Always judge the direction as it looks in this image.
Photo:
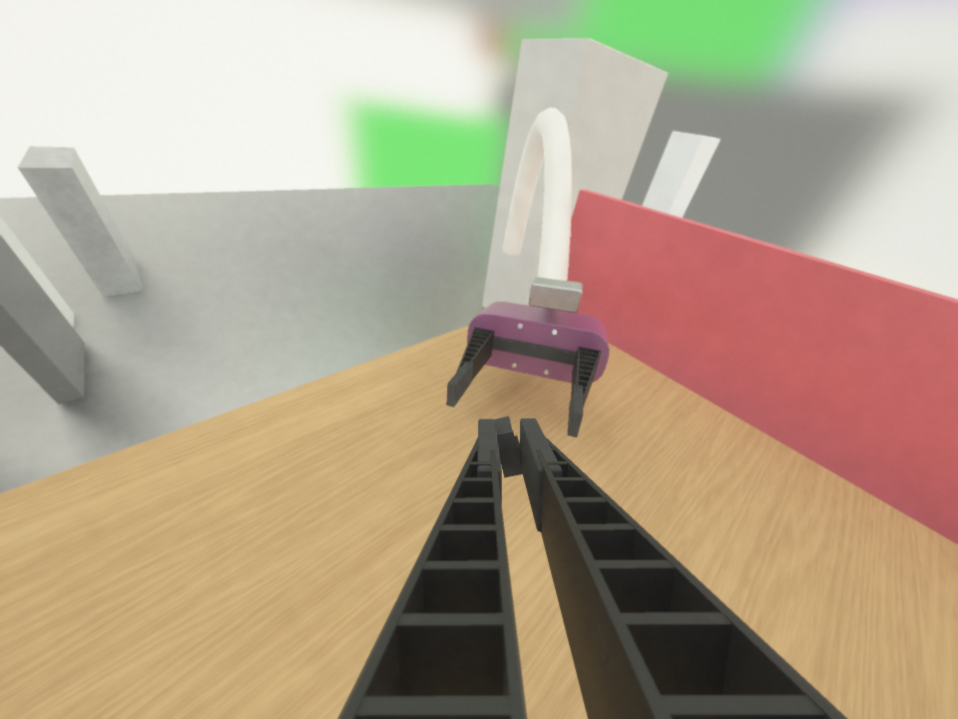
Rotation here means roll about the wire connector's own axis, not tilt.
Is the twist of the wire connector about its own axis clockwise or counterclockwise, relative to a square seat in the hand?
Counterclockwise

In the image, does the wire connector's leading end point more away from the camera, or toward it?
Away
